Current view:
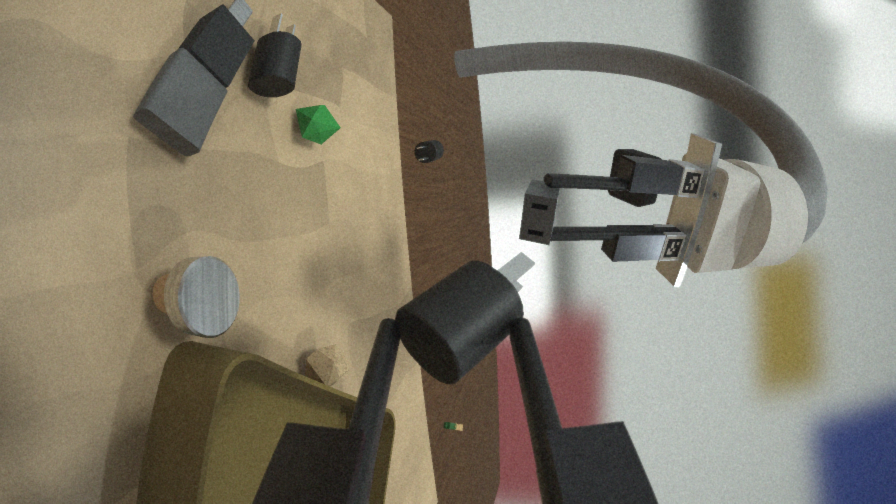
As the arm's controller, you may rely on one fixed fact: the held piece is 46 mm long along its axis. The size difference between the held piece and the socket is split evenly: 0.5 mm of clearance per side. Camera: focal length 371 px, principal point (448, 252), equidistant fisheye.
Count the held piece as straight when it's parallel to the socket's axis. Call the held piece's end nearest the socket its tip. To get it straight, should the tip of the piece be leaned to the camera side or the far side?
Lean it 12° to the far side.
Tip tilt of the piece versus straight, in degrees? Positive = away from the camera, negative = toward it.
-12°
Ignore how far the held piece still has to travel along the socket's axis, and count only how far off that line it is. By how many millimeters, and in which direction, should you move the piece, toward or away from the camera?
1.9 mm toward the camera
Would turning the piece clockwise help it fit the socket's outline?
No.
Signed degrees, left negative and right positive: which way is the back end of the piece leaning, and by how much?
-23°
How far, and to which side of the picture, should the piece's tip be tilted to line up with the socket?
23° to the left
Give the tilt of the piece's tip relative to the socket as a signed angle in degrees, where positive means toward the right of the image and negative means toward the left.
+23°
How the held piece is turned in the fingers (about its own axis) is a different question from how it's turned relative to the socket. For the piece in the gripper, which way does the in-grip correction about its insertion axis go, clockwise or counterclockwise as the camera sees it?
counterclockwise
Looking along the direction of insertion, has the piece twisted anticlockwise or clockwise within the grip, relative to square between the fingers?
clockwise
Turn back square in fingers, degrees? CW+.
-15°
